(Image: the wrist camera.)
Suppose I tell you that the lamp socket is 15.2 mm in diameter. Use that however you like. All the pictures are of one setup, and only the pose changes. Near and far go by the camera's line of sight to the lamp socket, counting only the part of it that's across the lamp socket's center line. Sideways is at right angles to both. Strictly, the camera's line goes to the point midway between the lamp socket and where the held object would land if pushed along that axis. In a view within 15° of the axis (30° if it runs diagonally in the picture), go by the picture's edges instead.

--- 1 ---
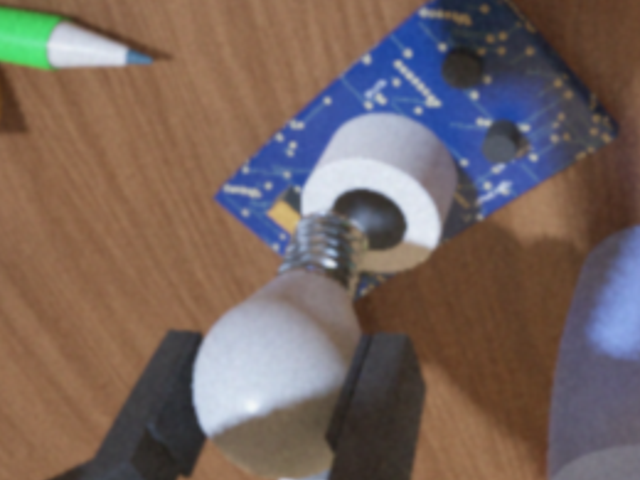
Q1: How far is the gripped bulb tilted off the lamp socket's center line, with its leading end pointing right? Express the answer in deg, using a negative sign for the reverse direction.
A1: -5

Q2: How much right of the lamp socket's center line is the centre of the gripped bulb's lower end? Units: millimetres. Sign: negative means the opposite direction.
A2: -5.0

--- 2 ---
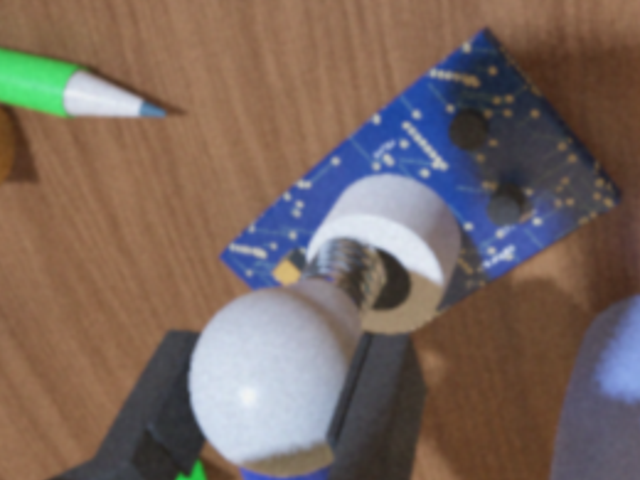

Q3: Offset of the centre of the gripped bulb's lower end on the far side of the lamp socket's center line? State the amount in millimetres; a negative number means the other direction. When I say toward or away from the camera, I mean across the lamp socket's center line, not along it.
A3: -0.7

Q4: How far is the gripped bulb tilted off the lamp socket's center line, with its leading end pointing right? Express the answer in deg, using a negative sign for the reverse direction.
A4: 2

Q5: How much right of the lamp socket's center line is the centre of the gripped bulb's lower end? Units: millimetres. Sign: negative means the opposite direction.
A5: -4.7

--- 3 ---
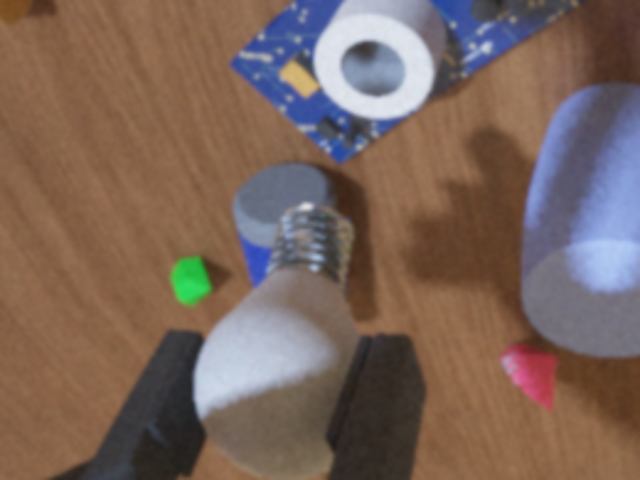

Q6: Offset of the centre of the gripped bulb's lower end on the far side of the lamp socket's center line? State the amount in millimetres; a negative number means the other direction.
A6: 2.0

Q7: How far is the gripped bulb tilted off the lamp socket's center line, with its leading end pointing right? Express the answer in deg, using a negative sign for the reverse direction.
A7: -7

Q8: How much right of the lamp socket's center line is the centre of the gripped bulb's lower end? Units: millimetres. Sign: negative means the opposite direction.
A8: 2.3

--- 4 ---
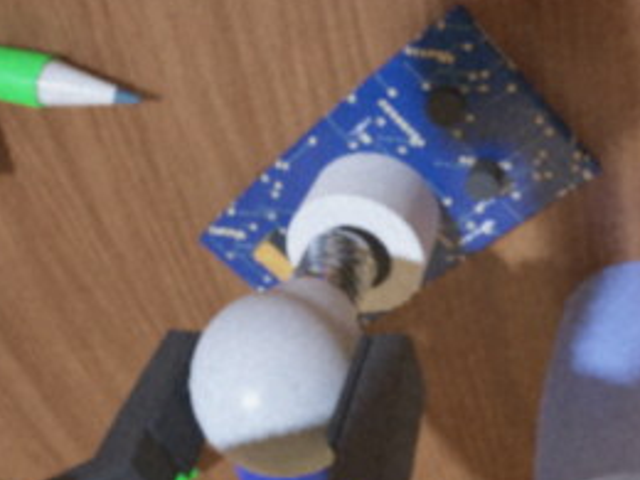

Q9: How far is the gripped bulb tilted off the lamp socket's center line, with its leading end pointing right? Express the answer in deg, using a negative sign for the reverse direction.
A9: 1

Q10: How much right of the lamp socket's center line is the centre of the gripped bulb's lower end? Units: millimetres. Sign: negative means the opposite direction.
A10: -2.0

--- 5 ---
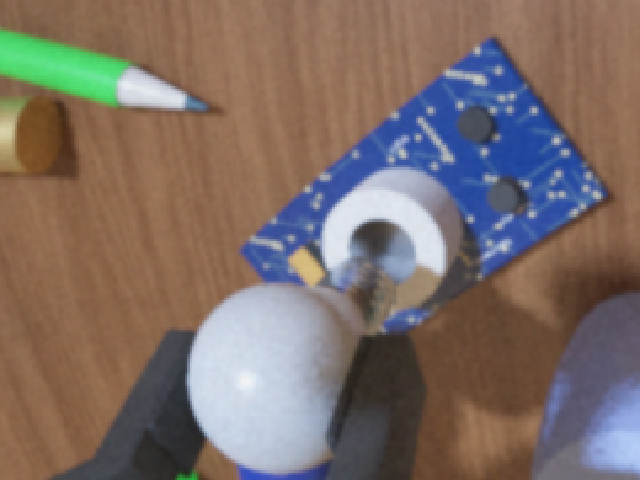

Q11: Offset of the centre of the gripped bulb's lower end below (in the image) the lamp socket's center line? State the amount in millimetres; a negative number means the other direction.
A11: 0.4

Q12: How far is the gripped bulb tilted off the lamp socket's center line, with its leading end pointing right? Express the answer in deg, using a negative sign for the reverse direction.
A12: 6

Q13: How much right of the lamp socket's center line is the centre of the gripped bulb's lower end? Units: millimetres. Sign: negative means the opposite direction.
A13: 2.3

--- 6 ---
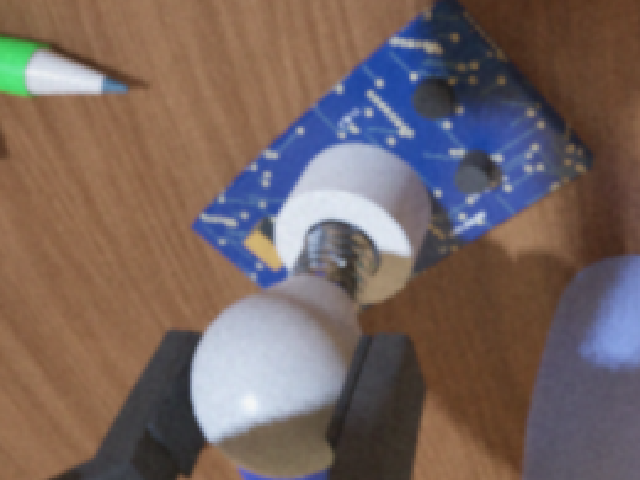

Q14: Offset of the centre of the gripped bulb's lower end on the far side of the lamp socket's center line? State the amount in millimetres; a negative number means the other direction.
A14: 0.0

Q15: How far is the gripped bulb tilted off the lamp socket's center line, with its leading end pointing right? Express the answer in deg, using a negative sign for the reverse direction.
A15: 0

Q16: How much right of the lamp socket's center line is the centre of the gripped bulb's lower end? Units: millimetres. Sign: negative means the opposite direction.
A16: 0.0

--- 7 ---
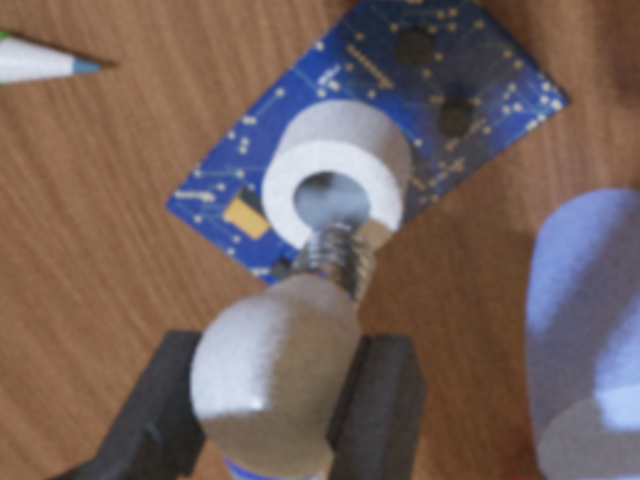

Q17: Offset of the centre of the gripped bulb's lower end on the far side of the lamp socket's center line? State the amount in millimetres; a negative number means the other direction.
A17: 4.2

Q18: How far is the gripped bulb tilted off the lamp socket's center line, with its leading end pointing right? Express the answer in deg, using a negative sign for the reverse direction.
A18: 8

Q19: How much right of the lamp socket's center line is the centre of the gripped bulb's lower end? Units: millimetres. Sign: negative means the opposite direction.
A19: 4.1

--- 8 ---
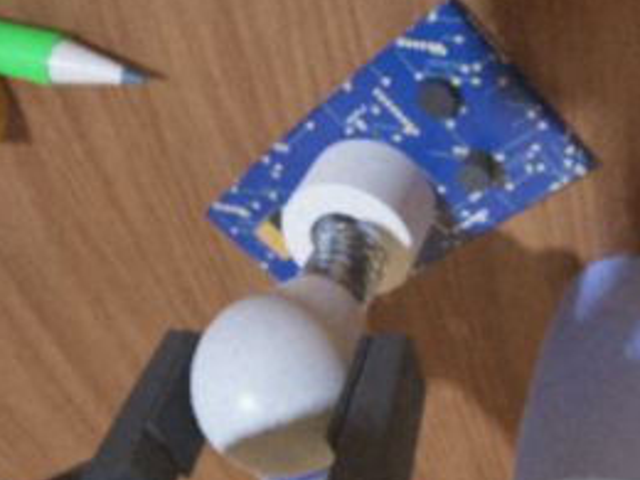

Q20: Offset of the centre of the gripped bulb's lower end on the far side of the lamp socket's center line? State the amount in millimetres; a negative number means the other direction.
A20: -3.7

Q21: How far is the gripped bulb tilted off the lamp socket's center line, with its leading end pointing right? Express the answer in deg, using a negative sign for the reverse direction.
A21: 2

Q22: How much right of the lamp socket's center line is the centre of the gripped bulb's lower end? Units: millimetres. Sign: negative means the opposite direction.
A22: 2.1
